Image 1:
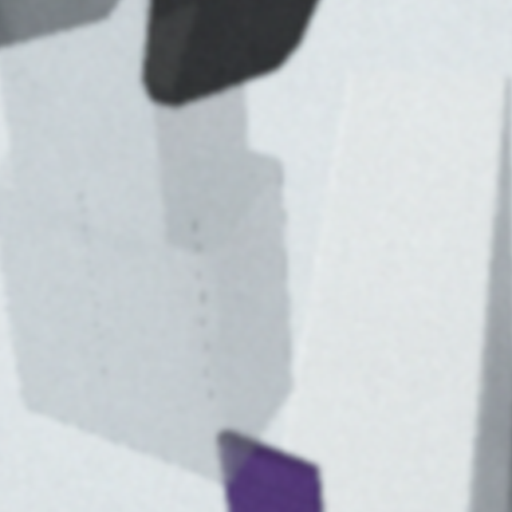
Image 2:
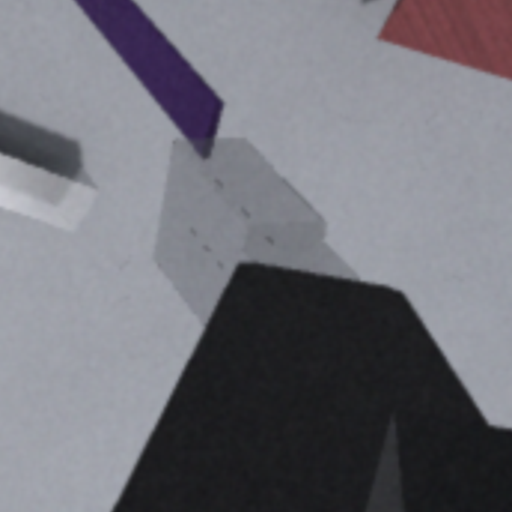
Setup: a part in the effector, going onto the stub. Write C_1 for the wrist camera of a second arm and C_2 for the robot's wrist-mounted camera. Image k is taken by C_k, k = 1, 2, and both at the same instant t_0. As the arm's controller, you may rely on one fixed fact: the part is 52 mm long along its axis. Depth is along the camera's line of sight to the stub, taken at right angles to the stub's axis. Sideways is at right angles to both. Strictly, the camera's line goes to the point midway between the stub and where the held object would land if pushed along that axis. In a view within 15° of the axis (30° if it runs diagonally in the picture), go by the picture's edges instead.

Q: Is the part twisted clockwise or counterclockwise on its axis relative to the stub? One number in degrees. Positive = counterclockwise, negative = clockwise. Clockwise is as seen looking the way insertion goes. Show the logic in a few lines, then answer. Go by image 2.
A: Across its leading end, its midline runs from (161, 201) to (235, 197)
Matched to the stub, that would run from (162, 199) to (234, 199)
So it's rolled about 3° counterclockwise
Final answer: +3
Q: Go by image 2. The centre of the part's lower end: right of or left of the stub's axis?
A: left
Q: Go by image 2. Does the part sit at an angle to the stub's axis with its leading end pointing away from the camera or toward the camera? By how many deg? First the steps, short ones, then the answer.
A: If it were straight, the part would be seen about 40° from end-on
It's seen about 37° from end-on
Its back end leans 40 - 37 = 3° toward the camera, so its leading end points away from the camera
Final answer: away, 3°
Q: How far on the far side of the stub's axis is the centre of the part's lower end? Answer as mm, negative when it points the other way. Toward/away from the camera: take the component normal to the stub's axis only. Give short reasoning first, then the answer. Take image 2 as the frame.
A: Image 2: leading end at (198, 199), stub at (212, 130)
Image 1: leading end at (157, 397), stub at (267, 452)
Let g be the gap along the axis, d the offset away from image 2's camera, and s the offset to the right in image 2
s ≈ -6.7 mm
In image 2 it looks 5.4 mm out along the axis: 0.61 g + 0.79 d + 0.03 s = 5.4
In image 1 it looks 4.8 mm out along the axis: 0.67 g - 0.14 d - 0.73 s = 4.8
Solving: g = 1.2 mm, d = 6.2 mm
Final answer: +6.2
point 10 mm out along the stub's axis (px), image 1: (255, 352)
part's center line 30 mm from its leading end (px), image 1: (124, 75)
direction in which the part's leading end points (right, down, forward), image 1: [0.03, 0.78, 0.62]
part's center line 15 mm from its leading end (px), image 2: (249, 258)
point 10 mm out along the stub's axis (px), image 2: (246, 170)
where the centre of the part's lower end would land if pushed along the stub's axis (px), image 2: (195, 194)
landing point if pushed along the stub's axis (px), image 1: (159, 408)
